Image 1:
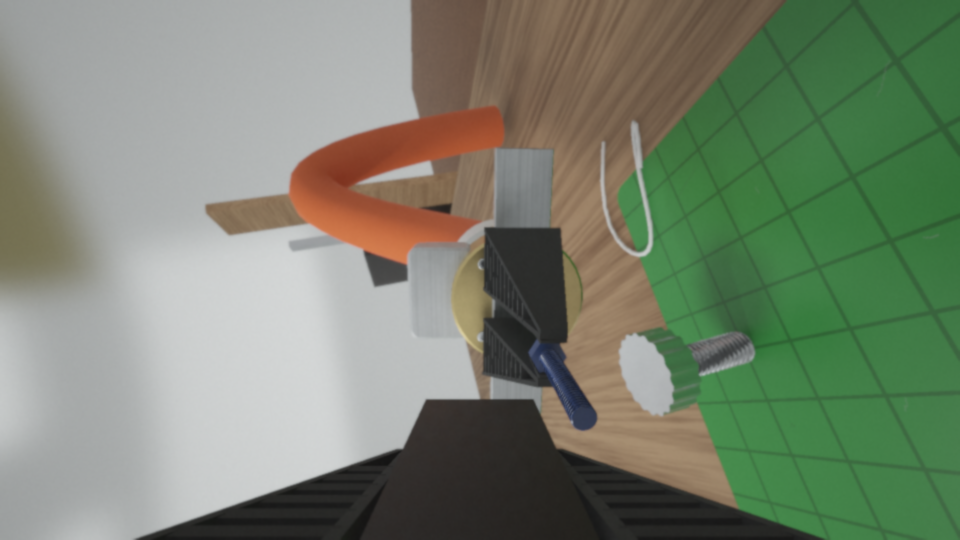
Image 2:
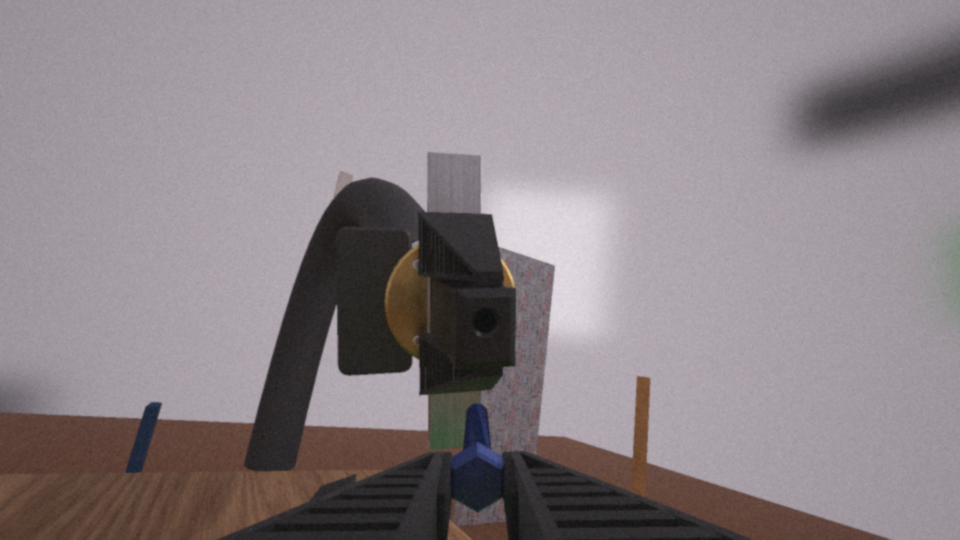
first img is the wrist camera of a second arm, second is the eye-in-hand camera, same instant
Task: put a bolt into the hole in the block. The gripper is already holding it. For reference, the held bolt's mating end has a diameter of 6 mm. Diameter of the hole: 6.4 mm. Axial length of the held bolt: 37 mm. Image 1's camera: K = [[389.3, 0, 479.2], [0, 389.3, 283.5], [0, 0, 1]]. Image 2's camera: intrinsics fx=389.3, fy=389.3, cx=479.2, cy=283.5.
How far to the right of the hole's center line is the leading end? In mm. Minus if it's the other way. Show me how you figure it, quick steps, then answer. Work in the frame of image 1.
Leading end at (584, 419), hole at (470, 433)
Gap along the axis ≈ 0.7 mm
Pushed straight in, it lands at (585, 420)
Its miss has a component of 113.3 px right
Scale that way ≈ 4.73 px/mm
Offset = 113.3 / 4.73 = 24.0 mm
=> 24.0
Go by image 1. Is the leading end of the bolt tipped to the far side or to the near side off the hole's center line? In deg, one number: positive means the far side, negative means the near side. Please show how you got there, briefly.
Leading end at (584, 419)
30 mm back along its center line: (551, 361)
If it were straight, that would be at (556, 383)
The difference has a component of 23.5 px to the near side
At about 3.45 px/mm, that's 23.5 / 3.45 = 6.8 mm
Its back end leans asin(6.8 / 30) = 13° that way, so its leading end points to the far side
=> 13
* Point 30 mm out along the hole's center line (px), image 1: (472, 393)
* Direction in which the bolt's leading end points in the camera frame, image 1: [0.06, 0.22, -0.97]
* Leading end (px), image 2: (476, 413)
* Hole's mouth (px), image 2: (486, 322)
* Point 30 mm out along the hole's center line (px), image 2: (524, 345)
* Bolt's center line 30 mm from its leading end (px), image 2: (477, 464)
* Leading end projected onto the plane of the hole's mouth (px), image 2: (476, 412)
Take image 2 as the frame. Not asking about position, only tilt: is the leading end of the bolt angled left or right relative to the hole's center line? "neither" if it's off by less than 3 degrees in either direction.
Right
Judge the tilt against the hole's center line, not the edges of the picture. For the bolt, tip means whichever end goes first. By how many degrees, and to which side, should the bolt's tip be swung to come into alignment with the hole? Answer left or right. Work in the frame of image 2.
13 degrees, left
